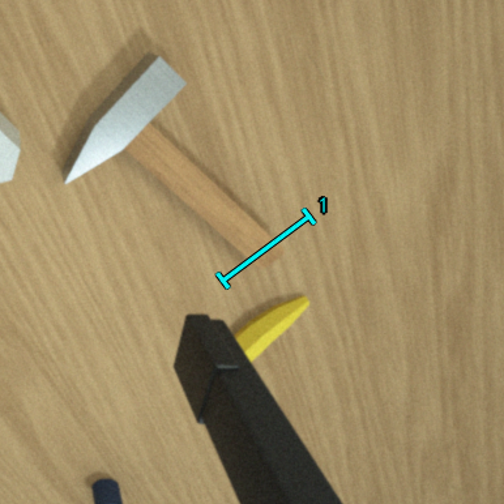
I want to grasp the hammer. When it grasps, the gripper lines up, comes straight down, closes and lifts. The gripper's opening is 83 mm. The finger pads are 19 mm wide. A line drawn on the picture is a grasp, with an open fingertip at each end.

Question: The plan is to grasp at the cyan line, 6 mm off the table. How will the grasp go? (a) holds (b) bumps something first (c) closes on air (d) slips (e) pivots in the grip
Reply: e
